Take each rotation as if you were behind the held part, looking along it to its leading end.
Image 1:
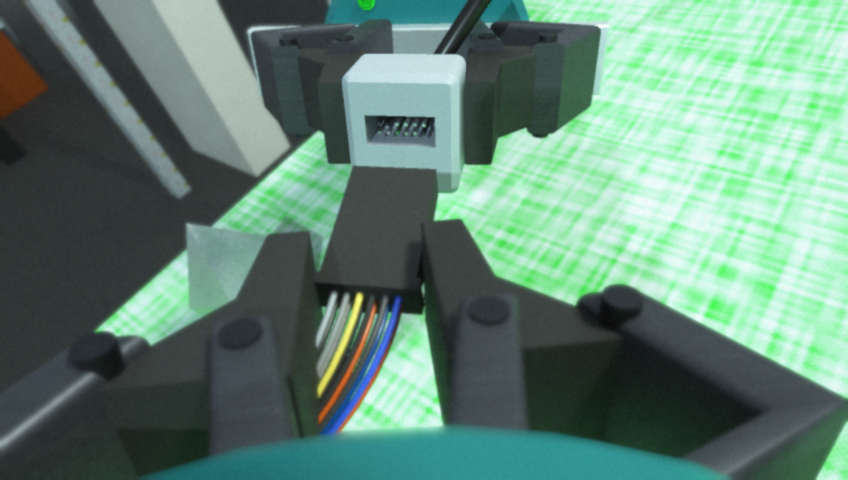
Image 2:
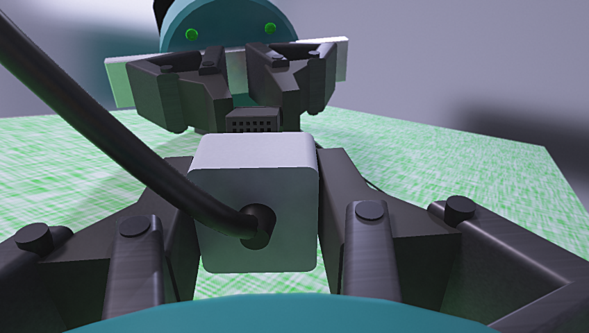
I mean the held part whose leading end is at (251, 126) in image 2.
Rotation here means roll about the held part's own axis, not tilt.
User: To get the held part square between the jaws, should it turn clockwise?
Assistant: Yes
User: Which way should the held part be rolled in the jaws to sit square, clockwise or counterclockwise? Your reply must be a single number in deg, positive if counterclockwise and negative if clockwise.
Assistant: -5
